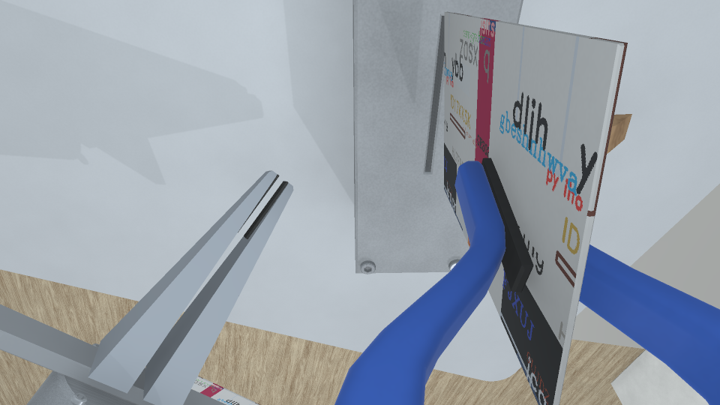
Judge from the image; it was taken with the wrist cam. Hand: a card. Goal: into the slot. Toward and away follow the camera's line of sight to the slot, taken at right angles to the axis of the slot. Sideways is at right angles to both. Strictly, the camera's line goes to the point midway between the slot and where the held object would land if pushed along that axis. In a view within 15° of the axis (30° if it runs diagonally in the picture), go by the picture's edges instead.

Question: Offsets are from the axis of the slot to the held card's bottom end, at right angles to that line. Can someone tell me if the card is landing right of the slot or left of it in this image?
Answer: It's landing right of it.
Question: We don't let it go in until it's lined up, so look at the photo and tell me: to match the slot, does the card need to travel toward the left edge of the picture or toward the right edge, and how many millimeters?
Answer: Toward the left edge, 2.1 mm
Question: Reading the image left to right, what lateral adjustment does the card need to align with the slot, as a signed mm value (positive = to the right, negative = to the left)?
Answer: -2.1 mm
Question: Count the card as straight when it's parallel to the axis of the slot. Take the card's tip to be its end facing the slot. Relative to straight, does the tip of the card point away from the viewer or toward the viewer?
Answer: away
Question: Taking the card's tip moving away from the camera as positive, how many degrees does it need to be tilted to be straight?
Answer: -8°
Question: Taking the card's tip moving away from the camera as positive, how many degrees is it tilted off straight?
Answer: 8°
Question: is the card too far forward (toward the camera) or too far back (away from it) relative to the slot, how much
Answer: too far forward, 3.7 mm
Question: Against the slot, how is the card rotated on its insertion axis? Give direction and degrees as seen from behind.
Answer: Anticlockwise 5°
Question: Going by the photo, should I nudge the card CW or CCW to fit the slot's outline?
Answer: Nudge it 5° CW.
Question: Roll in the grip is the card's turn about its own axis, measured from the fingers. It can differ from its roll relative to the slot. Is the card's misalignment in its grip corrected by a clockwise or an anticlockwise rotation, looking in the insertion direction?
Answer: Clockwise
